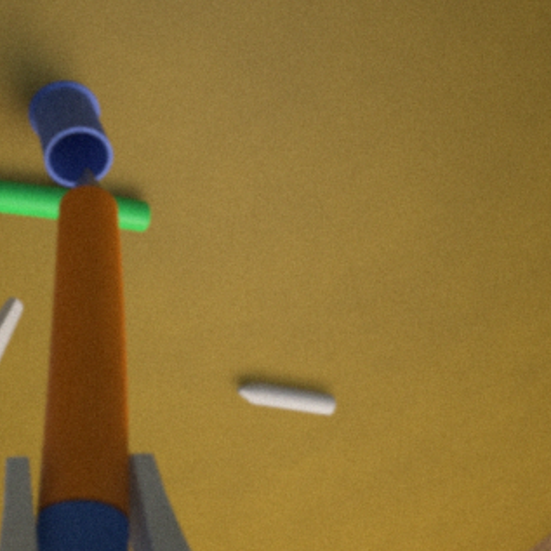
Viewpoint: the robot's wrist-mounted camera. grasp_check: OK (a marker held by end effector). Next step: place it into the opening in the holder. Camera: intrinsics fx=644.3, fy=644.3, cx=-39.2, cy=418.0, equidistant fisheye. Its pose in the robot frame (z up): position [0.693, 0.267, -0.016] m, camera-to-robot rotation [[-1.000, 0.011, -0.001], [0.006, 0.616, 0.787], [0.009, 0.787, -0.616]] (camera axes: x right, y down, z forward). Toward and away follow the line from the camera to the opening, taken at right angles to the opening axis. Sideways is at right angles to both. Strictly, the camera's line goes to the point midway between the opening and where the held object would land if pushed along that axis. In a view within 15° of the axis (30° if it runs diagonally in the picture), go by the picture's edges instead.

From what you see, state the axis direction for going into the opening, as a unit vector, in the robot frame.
[0.00, 0.00, -1.00]
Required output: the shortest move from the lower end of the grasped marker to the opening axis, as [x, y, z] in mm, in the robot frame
[0.6, 2.3, 0.0]
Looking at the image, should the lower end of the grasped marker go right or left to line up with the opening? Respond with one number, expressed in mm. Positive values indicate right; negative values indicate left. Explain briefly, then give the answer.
Leading end at (87, 169), opening at (78, 157)
Gap along the axis ≈ 12.4 mm
Pushed straight in, it lands at (81, 152)
Its miss has a component of 4.2 px right
Scale that way ≈ 2.92 px/mm
Offset = 4.2 / 2.92 = 1.4 mm
Final answer: -1.4
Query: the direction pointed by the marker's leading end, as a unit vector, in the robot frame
[-0.15, -0.01, -0.99]
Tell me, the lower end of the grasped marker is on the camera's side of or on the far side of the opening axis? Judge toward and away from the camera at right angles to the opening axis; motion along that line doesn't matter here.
Camera's side
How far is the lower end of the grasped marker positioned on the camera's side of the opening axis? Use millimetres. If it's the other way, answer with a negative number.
1.9
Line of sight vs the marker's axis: 30°
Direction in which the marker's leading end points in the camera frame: [0.14, -0.79, 0.60]
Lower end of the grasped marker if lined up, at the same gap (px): (84, 176)
